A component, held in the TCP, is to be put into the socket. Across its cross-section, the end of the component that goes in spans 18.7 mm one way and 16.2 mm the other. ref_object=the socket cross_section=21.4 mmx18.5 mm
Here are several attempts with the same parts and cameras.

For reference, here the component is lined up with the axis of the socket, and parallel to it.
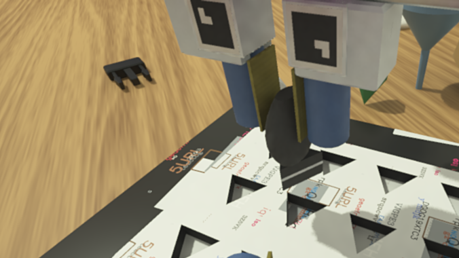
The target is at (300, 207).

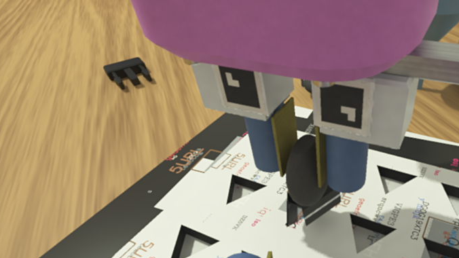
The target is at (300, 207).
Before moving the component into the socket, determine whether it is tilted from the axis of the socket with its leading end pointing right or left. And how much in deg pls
right, 5.0°

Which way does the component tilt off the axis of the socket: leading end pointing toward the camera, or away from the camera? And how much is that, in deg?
away, 4.7°

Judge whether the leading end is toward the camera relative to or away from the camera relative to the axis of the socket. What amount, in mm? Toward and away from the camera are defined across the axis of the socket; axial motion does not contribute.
toward, 4.9 mm

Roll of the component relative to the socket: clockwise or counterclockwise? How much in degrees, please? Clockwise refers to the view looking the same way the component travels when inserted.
counterclockwise, 3.2°
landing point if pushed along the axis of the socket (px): (317, 214)

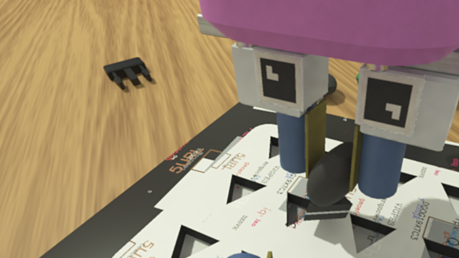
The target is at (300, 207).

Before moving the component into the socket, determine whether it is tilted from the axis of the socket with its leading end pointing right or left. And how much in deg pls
left, 14.7°

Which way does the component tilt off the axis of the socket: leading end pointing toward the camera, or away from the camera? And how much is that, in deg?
away, 7.9°

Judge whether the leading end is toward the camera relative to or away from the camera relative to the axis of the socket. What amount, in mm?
toward, 6.6 mm

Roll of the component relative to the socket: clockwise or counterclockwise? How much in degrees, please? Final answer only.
clockwise, 20.4°
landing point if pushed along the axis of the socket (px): (322, 217)

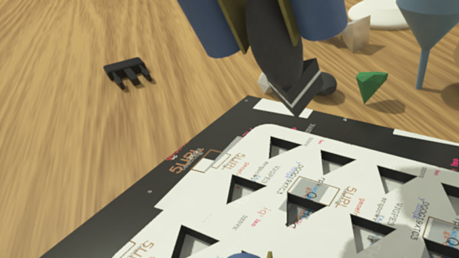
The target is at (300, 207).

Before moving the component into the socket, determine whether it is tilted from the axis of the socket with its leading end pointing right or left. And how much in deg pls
right, 13.0°

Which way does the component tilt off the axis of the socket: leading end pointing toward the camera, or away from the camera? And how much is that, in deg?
away, 6.3°

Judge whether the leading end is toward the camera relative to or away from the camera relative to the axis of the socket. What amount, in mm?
away, 3.7 mm

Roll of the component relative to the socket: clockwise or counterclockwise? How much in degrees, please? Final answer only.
counterclockwise, 25.0°
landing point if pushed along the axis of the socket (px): (307, 201)

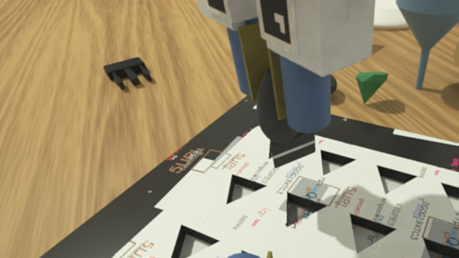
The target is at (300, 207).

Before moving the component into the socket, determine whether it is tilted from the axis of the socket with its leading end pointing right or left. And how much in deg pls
0.0°

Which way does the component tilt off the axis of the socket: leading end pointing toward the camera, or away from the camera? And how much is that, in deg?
0.0°

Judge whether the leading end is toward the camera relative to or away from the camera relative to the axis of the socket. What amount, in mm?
away, 6.6 mm

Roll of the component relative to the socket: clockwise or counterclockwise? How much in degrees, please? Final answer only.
clockwise, 2.0°
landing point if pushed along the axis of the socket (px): (295, 197)
